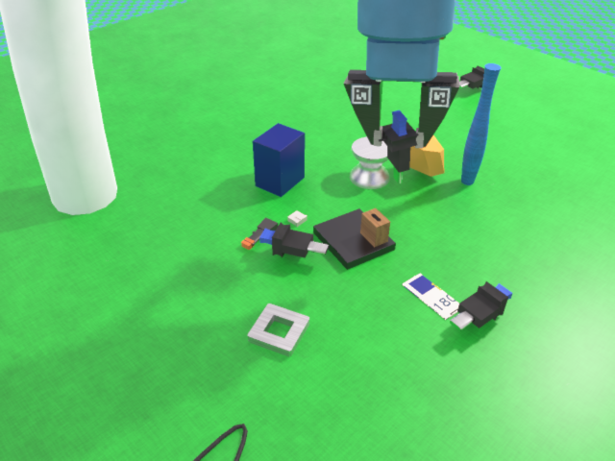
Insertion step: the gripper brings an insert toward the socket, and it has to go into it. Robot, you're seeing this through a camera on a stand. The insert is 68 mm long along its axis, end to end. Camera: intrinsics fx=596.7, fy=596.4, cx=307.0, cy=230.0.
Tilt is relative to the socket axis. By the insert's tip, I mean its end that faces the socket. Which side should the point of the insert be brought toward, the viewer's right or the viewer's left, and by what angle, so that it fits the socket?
The viewer's left, 5°
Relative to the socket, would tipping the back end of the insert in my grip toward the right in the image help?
Yes
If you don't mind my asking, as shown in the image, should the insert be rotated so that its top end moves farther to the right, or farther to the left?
Its top end should move 5° farther to the right.
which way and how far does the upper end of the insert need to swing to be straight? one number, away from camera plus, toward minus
+3°
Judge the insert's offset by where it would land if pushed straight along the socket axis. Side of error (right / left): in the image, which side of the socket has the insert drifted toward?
Right
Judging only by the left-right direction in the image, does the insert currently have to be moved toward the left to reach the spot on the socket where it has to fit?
Yes
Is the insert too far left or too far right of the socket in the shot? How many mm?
Right, 16.3 mm
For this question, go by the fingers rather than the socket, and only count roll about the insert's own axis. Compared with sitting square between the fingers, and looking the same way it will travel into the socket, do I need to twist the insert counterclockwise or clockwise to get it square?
clockwise
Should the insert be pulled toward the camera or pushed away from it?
pushed
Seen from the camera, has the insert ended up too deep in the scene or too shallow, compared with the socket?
Too shallow
